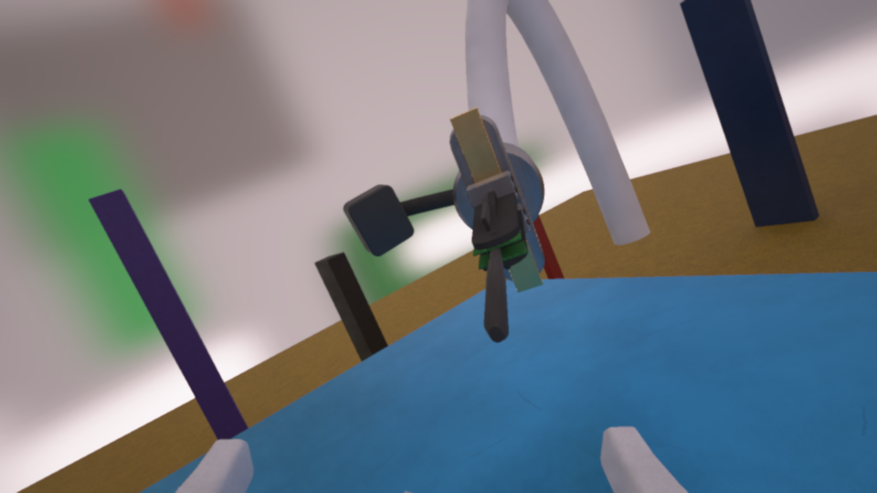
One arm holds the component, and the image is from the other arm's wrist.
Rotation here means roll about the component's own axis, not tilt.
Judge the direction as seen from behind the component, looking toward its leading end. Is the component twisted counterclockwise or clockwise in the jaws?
clockwise
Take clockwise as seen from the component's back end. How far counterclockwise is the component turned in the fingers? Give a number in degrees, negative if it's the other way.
-5
